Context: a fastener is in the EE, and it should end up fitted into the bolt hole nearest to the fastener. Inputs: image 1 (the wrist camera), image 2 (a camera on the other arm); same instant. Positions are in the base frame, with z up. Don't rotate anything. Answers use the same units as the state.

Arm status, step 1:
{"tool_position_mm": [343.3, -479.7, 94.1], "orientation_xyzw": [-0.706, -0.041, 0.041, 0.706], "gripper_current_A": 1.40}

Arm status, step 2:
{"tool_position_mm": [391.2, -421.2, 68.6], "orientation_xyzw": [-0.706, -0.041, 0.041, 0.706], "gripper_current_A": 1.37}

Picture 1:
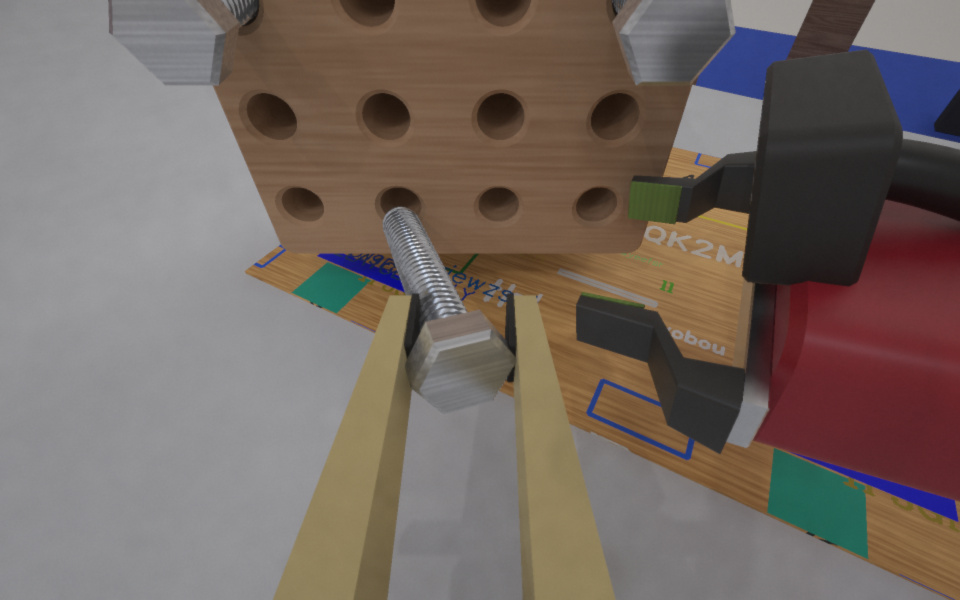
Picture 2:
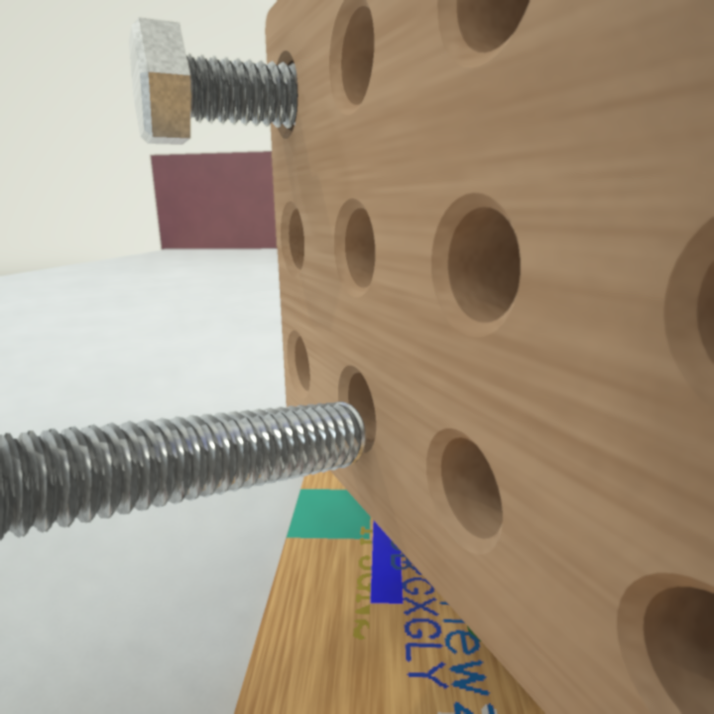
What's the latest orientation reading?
[-0.706, -0.041, 0.041, 0.706]
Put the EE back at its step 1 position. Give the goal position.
[343.3, -479.7, 94.1]
